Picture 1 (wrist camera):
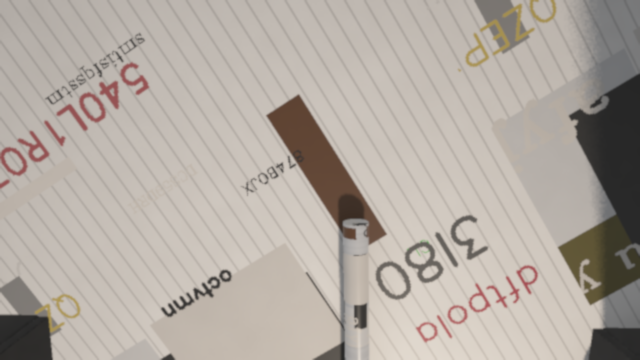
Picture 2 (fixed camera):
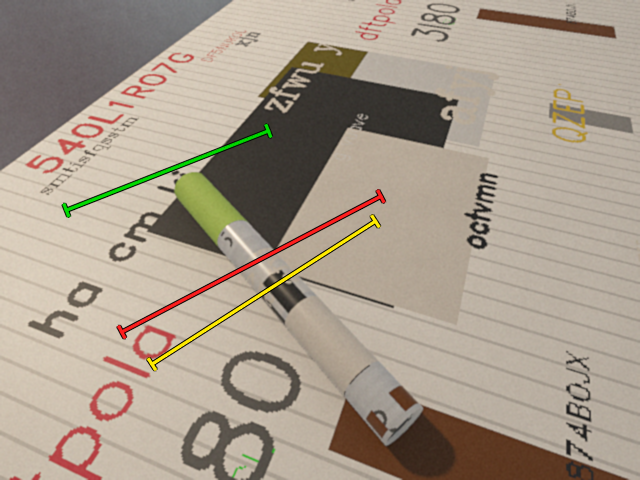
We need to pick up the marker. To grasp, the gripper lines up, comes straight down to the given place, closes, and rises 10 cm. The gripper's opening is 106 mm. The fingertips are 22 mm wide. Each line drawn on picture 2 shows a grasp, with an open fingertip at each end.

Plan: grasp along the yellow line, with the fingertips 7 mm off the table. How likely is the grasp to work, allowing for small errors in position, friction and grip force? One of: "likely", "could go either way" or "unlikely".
likely
